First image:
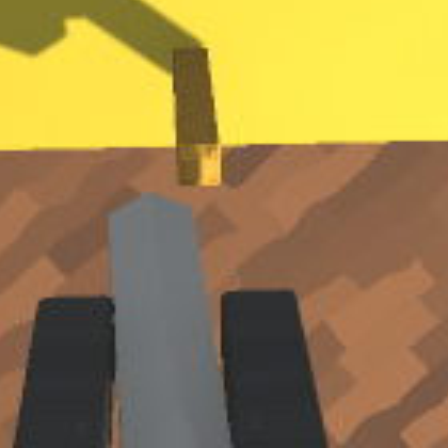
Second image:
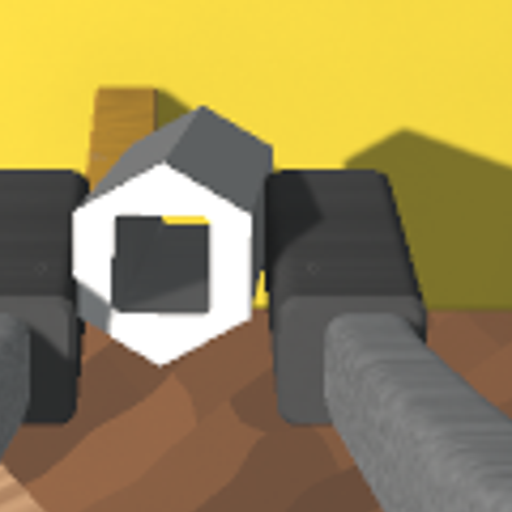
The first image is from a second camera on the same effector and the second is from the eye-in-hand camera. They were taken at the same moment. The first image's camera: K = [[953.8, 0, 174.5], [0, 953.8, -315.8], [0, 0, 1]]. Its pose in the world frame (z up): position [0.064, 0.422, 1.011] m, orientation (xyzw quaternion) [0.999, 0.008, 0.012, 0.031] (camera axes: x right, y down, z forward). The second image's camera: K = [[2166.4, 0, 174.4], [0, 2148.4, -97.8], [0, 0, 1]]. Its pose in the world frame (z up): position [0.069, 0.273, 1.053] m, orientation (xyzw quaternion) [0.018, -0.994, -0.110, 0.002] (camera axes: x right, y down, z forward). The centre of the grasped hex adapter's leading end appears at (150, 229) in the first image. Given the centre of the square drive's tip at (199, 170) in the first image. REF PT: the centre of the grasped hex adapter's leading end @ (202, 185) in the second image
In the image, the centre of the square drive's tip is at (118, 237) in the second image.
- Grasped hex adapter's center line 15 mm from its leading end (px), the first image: (161, 324)
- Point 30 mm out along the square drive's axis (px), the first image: (211, 318)
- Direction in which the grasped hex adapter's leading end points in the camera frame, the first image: [-0.11, -0.26, 0.96]
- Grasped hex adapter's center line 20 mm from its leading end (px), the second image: (182, 223)
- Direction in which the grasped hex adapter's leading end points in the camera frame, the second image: [0.09, -0.01, 1.00]
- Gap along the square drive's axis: 3.9 mm
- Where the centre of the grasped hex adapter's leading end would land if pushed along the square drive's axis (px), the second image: (201, 169)
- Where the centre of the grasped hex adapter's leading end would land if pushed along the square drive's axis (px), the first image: (150, 212)
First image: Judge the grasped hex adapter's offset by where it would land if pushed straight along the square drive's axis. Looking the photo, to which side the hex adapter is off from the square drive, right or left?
Left
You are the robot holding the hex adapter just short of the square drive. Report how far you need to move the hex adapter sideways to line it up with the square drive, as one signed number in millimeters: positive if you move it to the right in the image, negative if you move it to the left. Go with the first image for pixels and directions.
+7.4 mm
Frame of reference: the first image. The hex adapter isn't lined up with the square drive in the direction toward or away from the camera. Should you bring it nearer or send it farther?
Nearer
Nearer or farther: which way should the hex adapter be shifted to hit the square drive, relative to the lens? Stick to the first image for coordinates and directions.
Nearer
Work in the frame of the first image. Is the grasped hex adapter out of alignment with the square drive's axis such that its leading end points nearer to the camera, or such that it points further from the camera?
Nearer
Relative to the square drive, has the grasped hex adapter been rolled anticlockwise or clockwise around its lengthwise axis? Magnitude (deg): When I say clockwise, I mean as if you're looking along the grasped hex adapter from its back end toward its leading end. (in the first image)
1° anticlockwise
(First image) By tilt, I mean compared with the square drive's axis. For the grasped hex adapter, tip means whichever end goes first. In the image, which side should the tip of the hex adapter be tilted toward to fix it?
Right
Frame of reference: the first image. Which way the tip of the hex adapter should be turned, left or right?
It should be turned to the right.
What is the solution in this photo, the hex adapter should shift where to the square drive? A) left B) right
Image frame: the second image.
A
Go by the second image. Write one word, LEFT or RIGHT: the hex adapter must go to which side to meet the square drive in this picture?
LEFT
